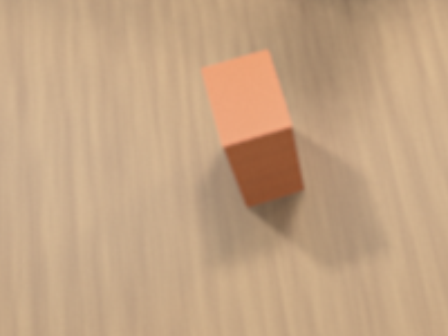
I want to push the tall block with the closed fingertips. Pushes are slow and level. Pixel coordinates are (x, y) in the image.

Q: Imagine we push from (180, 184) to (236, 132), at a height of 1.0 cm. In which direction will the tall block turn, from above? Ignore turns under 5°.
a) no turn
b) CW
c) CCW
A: b
